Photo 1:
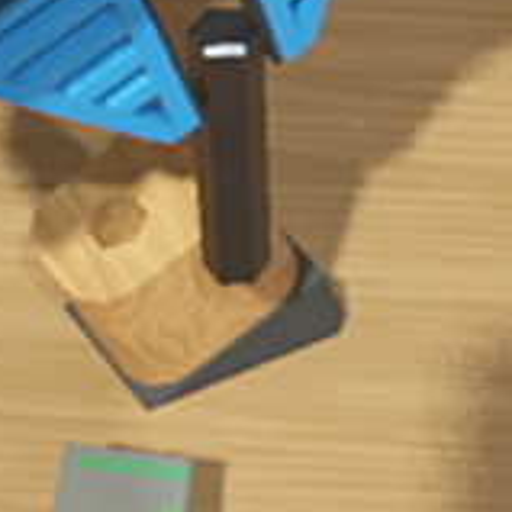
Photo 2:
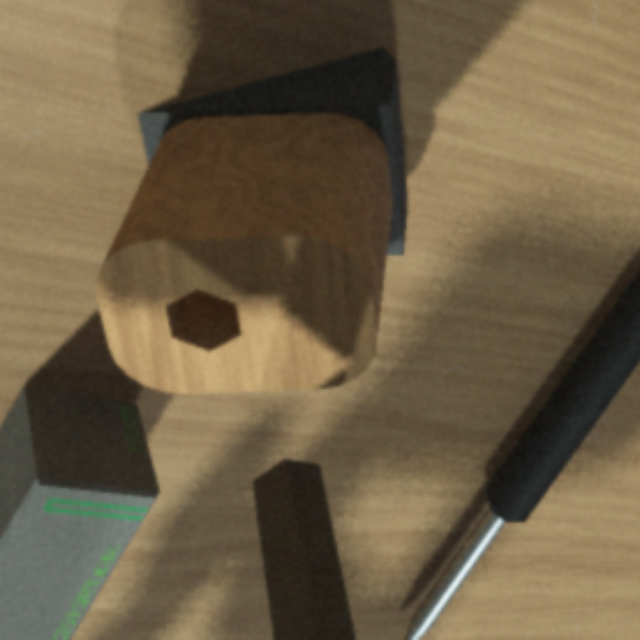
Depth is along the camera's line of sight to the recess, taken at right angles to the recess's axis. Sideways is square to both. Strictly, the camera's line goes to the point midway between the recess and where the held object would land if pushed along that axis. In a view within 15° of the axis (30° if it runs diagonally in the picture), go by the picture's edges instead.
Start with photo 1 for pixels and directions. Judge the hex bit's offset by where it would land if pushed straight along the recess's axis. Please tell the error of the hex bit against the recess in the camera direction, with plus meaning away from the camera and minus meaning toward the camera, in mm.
-21.4 mm
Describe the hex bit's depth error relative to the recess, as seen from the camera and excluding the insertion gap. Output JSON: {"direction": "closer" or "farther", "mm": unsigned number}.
{"direction": "closer", "mm": 21.4}
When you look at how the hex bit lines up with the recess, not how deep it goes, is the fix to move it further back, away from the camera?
Yes
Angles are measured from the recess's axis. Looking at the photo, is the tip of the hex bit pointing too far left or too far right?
It's pointing too far left.
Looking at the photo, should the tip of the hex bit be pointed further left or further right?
It should be pointed further right.
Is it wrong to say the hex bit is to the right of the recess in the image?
No
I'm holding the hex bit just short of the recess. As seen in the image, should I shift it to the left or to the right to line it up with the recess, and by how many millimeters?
To the left, 11.8 mm
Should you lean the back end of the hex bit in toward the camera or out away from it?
toward
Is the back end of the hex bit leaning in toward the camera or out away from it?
away
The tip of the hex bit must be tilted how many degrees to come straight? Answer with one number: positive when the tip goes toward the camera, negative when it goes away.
-2.5°
